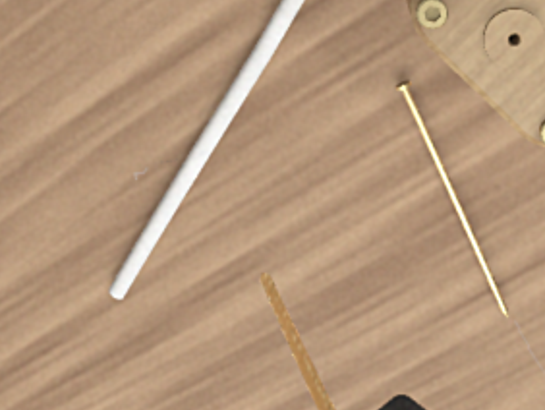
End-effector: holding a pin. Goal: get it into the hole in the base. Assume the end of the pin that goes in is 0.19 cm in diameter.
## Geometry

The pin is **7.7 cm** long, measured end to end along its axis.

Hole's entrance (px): (514, 39)
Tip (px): (263, 273)
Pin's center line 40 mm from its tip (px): (314, 383)
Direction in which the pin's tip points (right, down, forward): [-0.25, -0.22, 0.94]
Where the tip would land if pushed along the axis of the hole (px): (282, 186)

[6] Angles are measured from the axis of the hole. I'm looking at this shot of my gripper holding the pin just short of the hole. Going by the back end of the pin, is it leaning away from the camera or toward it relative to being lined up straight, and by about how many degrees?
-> Toward the camera, 5°

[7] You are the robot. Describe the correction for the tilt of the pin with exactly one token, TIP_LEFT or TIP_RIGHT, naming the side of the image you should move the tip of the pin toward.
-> TIP_RIGHT

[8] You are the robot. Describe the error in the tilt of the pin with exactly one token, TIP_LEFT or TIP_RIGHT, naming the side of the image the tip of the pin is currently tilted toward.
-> TIP_LEFT

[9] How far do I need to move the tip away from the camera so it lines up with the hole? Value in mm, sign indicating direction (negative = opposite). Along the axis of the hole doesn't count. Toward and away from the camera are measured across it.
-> -25.4
